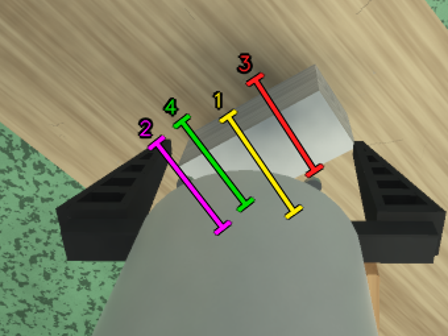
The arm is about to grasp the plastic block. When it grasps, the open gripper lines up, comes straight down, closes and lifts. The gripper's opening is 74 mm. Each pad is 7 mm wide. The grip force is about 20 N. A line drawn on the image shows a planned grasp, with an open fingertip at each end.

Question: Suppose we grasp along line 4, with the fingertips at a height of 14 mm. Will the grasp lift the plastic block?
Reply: Yes.
